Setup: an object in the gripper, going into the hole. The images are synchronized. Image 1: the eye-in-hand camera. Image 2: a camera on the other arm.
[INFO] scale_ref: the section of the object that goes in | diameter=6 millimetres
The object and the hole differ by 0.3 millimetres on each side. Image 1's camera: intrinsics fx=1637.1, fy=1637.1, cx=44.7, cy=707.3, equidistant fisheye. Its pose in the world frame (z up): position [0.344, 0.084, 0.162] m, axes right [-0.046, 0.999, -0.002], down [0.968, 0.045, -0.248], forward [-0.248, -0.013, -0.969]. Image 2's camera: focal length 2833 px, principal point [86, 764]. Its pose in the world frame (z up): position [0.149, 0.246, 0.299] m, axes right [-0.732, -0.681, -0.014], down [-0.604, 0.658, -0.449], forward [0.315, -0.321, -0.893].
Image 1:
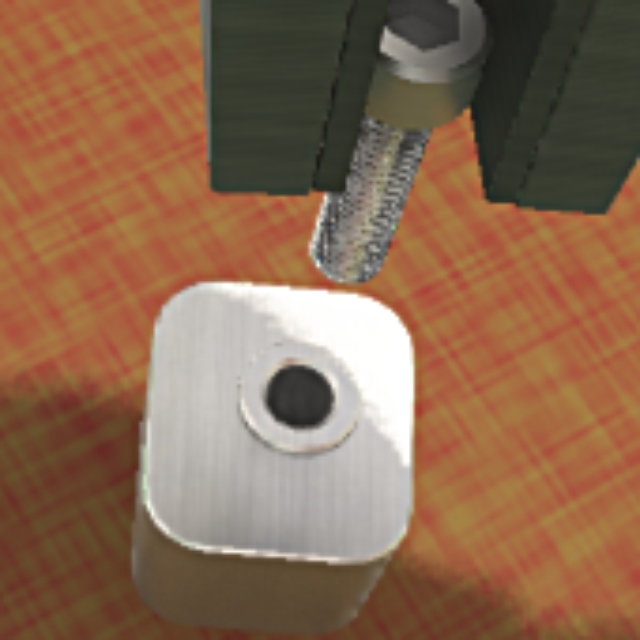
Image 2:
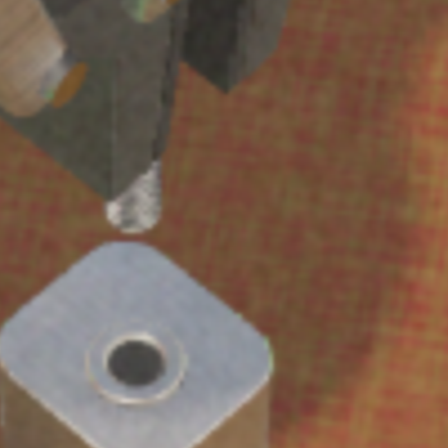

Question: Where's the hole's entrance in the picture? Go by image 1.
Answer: [300, 393]
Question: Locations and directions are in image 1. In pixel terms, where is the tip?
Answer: [347, 253]
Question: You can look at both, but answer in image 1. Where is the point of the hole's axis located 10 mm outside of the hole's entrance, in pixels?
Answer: [316, 345]
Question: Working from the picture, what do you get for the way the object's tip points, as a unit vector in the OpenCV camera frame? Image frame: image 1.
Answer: [0.00, 0.25, 0.97]
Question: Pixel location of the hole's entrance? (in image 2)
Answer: [135, 360]
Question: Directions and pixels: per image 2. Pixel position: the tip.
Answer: [133, 211]
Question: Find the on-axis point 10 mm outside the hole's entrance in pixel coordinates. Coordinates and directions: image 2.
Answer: [135, 309]
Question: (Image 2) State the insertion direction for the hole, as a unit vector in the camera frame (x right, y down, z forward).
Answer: [0.01, 0.45, 0.89]
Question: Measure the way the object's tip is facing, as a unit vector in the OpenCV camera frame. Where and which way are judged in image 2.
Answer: [0.01, 0.45, 0.89]
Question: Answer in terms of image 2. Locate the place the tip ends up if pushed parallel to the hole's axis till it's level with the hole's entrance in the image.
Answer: [132, 356]
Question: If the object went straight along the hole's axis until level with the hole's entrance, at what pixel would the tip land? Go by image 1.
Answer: [298, 399]
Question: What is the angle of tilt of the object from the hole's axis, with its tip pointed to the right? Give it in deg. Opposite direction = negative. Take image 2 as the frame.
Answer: 0
